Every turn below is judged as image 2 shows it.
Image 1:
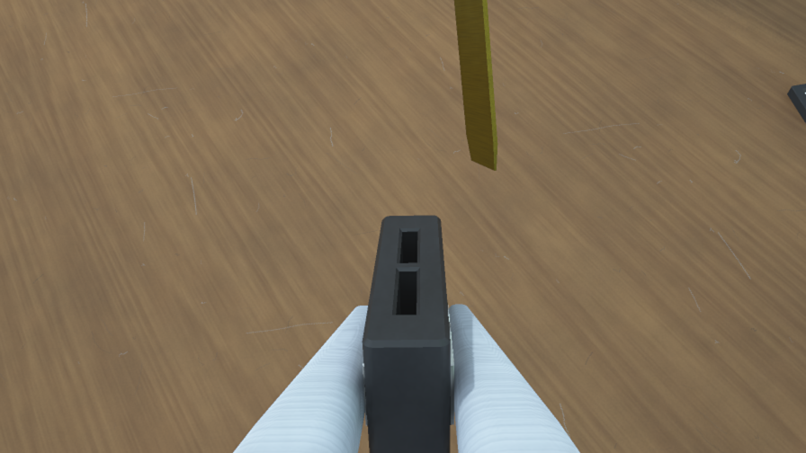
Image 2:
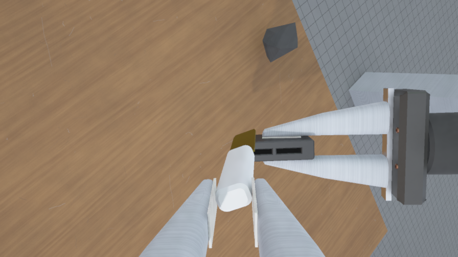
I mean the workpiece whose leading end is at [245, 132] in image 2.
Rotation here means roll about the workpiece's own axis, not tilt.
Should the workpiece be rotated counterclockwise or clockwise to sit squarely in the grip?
Clockwise
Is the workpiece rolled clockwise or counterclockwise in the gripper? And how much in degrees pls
20° counterclockwise
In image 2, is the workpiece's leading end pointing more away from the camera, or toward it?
Away
